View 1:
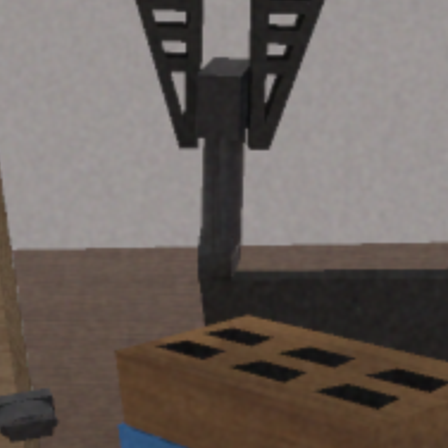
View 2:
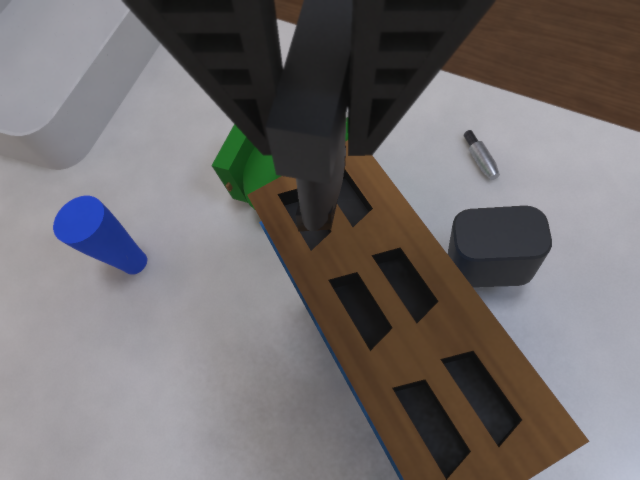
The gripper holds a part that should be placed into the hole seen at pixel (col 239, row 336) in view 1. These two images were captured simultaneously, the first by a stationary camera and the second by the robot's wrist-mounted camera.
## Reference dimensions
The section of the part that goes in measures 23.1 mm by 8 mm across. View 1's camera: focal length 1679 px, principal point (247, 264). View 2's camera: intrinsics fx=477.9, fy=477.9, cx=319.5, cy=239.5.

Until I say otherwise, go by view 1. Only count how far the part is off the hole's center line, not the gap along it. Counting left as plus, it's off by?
2.9 mm
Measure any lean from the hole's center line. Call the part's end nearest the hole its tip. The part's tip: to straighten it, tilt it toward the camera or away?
Toward, by 4°.
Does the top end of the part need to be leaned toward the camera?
No
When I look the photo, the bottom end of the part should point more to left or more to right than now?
right
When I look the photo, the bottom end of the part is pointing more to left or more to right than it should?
left
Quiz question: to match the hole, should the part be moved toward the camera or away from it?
Away from it
